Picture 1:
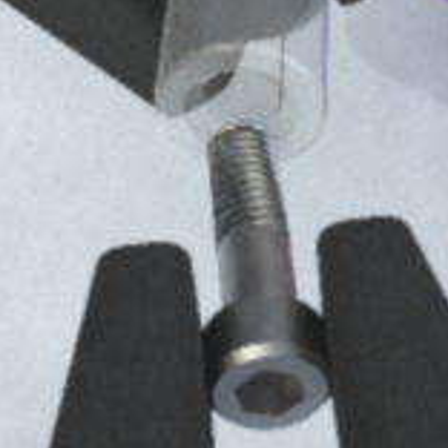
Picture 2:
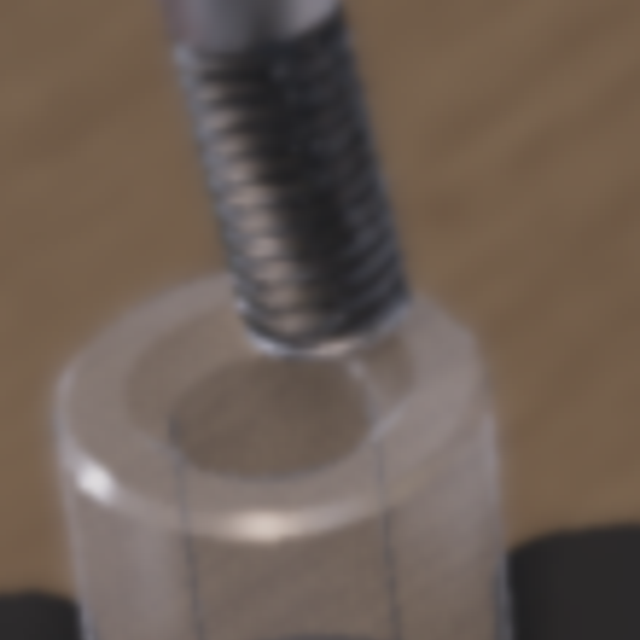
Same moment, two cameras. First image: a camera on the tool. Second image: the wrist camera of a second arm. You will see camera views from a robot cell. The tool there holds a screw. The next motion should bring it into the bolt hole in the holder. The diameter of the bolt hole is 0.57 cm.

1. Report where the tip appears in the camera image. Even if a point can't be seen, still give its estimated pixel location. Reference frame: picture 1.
[241, 146]
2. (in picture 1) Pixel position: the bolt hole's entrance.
[240, 111]
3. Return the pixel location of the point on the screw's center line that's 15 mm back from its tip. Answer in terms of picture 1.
[261, 316]
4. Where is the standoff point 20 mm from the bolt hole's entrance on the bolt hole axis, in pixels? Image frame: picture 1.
[221, 350]
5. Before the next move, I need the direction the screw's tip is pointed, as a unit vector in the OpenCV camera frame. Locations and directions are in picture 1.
[-0.06, -0.53, 0.84]
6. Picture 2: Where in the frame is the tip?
[329, 314]
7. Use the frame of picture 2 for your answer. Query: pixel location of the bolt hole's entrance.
[269, 382]
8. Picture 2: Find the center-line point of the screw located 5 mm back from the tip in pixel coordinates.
[290, 158]
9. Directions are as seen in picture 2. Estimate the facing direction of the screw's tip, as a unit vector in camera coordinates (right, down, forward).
[0.23, 0.91, 0.33]
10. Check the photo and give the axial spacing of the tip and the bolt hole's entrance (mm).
0.5 mm
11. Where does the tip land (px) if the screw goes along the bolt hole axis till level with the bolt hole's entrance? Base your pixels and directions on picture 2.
[330, 328]
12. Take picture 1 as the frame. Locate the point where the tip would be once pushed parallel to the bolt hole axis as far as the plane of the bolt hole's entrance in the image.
[241, 141]
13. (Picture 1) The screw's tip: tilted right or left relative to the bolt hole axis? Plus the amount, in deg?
Left, 8°
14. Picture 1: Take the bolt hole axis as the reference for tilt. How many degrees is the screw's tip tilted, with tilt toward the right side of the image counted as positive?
-8°
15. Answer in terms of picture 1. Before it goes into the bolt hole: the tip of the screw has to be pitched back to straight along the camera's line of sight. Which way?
Toward the lens
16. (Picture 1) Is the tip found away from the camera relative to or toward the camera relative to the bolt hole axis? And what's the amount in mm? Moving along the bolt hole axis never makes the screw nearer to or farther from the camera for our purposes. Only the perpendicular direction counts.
Away, 2.9 mm
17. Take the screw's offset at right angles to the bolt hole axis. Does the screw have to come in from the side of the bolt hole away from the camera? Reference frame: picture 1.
Yes
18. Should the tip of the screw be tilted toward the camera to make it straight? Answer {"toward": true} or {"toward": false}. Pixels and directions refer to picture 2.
{"toward": false}
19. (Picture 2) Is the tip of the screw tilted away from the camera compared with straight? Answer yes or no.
no
